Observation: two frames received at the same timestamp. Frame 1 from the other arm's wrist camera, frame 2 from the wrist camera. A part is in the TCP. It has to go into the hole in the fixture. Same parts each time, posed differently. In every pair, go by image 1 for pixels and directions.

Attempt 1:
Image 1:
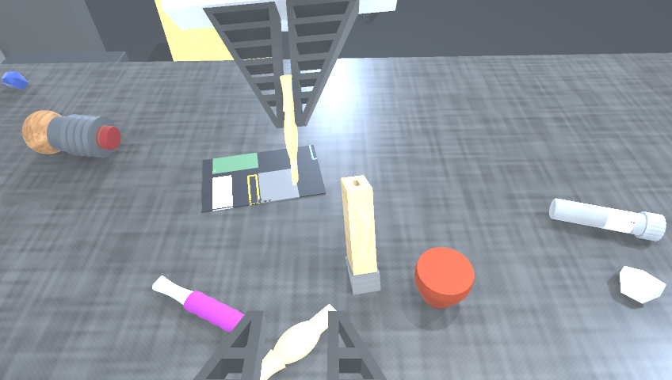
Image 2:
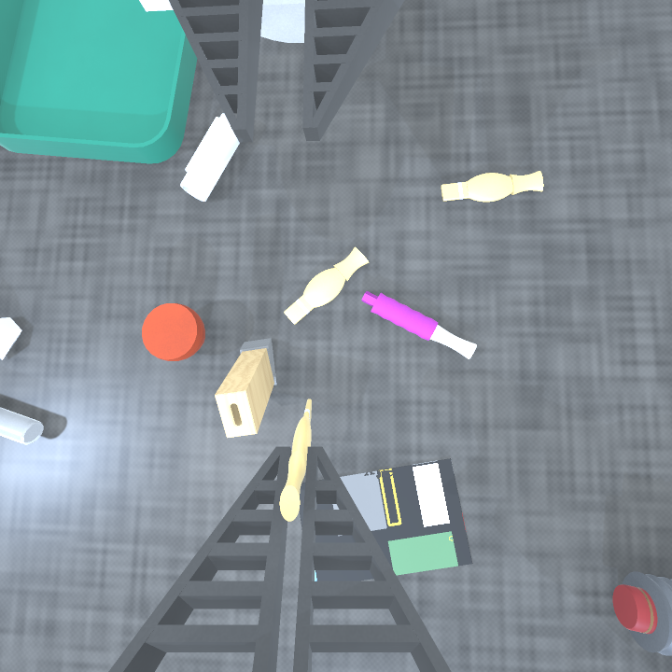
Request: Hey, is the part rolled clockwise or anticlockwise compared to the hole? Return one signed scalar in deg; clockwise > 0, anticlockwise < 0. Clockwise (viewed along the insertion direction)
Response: 12
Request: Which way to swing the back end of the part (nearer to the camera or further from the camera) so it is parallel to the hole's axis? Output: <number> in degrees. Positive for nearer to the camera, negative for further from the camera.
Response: -2
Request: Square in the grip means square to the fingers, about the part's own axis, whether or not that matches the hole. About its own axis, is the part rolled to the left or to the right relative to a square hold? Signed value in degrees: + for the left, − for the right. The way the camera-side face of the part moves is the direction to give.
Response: 3
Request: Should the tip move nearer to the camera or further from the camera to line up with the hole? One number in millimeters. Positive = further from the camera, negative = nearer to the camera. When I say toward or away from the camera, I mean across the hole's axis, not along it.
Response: 4
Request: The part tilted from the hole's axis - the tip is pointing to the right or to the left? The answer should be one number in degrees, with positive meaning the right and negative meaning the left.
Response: -2
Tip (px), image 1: [295, 182]

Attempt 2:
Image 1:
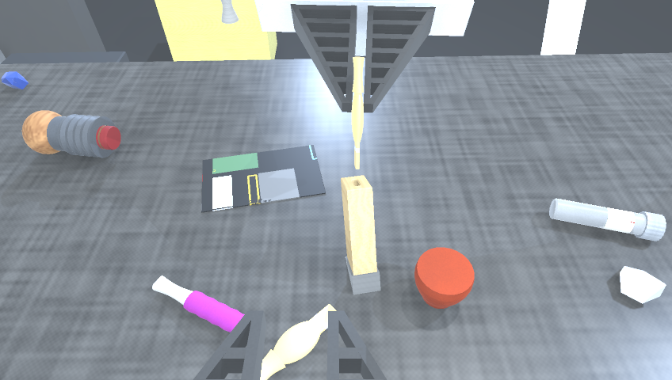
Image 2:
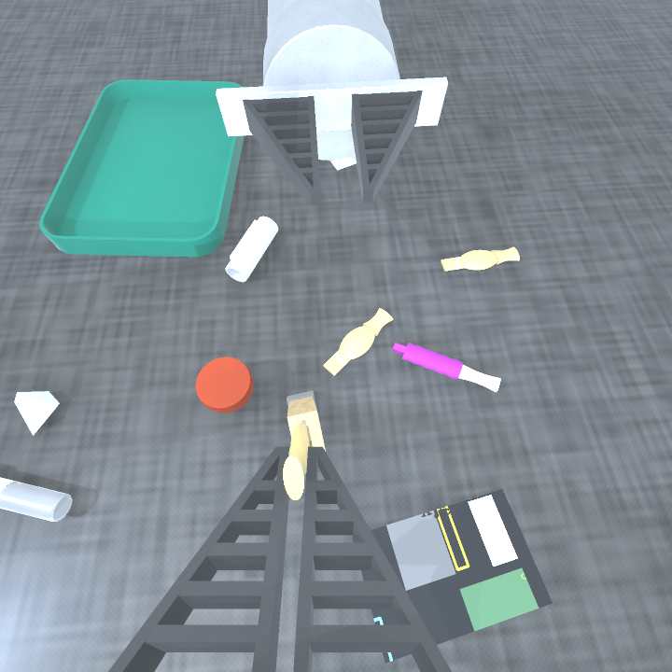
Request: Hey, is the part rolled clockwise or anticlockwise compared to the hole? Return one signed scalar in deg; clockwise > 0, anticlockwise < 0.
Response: 5
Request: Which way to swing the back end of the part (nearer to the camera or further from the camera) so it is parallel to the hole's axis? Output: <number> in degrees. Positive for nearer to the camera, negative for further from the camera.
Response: 1
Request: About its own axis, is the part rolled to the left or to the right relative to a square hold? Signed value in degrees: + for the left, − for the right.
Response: -7
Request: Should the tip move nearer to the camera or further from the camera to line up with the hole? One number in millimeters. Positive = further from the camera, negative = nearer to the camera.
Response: 5
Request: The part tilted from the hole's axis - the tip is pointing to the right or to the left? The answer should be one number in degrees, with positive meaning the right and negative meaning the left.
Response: -5
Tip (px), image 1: [356, 166]

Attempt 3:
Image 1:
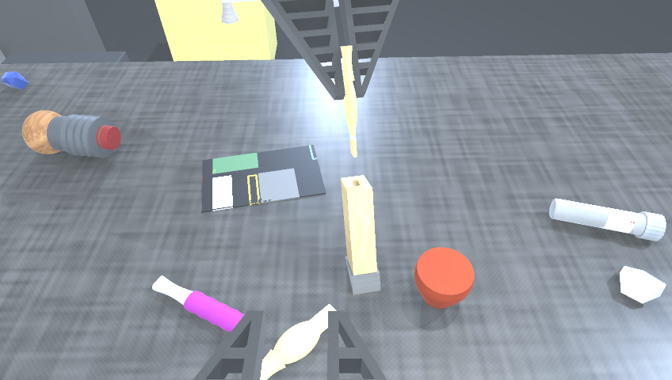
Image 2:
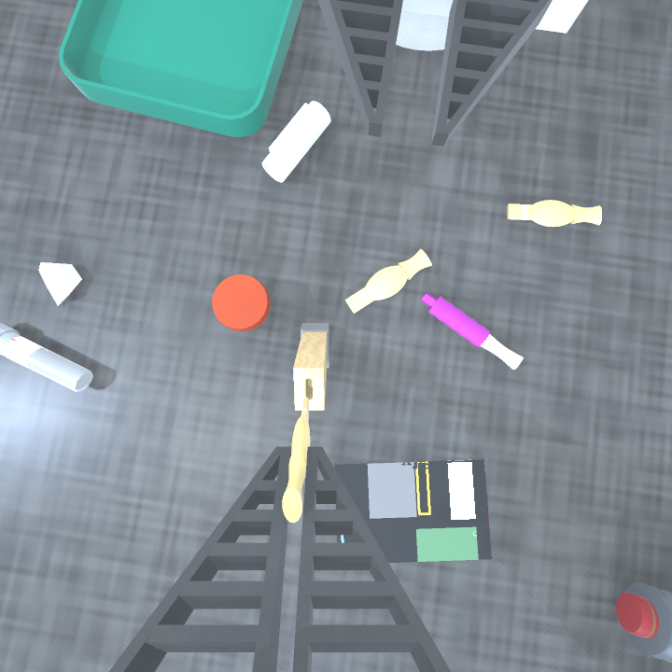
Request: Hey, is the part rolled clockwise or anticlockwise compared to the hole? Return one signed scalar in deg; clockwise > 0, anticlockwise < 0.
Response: 0
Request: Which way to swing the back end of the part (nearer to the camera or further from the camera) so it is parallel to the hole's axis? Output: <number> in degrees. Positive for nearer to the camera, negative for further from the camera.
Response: 0
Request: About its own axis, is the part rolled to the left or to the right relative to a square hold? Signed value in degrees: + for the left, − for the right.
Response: 0
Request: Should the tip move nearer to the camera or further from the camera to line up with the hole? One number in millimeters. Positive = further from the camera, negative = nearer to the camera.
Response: 0
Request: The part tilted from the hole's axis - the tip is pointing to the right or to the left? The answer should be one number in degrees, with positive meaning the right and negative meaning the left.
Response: 0
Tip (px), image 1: [353, 154]

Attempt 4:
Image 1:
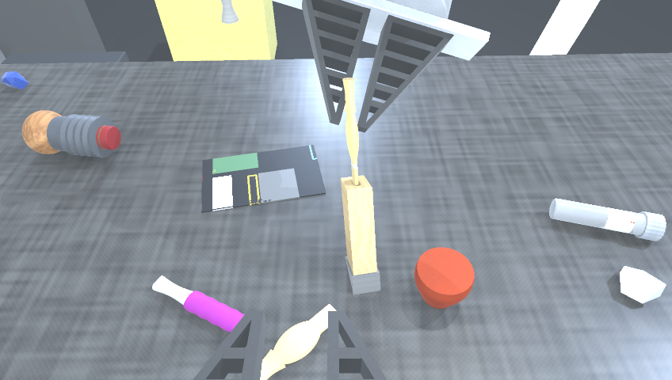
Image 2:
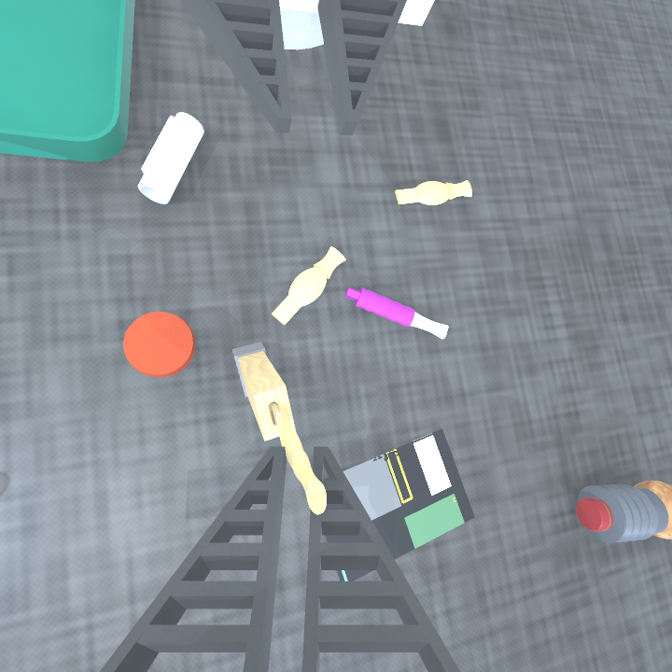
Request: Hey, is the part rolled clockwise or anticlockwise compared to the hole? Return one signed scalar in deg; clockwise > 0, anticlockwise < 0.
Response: 0
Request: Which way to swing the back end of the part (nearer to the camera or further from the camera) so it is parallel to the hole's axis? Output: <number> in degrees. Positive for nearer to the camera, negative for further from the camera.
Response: 0
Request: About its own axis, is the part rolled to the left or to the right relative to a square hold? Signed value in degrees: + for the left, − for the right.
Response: -10
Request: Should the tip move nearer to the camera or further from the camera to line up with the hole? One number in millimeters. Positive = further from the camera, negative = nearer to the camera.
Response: 0
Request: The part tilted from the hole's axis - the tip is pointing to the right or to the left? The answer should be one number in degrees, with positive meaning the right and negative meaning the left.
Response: 0
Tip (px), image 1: [355, 182]

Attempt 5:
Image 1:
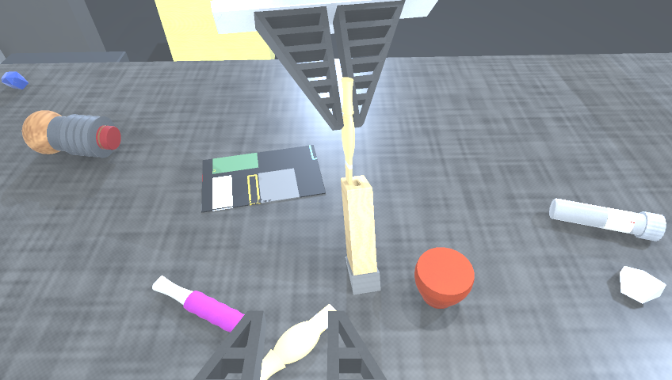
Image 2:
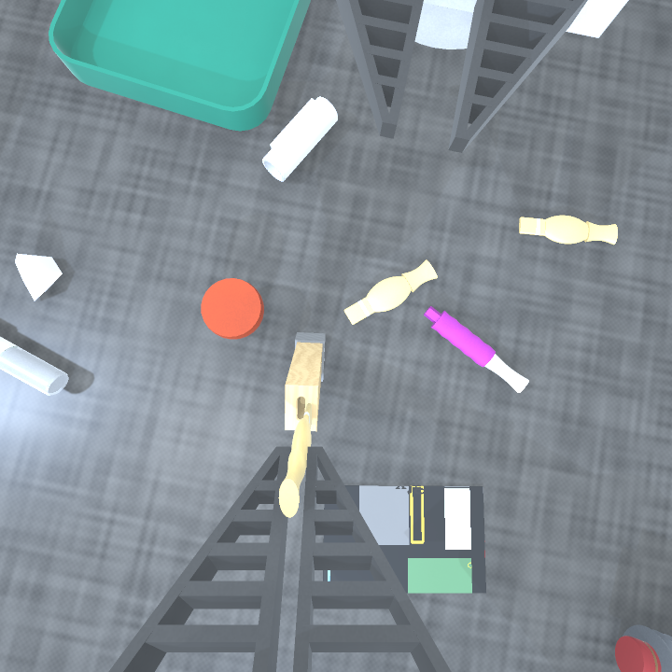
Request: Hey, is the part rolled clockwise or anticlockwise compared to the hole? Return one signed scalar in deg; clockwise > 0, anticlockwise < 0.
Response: -3
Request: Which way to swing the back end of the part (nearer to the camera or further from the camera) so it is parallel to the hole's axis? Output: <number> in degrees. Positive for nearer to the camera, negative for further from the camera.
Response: -5
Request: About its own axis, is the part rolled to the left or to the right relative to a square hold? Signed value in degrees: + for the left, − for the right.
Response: 0
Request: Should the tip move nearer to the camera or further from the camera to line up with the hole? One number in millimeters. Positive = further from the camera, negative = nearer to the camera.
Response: -1
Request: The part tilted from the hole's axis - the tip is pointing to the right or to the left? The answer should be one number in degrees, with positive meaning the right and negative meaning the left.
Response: -3
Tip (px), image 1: [348, 181]
